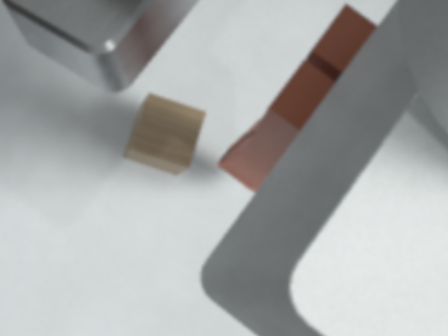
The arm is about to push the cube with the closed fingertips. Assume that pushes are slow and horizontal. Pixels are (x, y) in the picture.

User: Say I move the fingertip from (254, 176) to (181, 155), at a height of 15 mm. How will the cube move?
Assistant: It slides, and turns clockwise by about 25° (seen from above).

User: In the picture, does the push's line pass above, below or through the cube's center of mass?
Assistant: Below it

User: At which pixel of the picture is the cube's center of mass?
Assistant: (163, 135)

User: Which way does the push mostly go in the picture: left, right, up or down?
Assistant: left
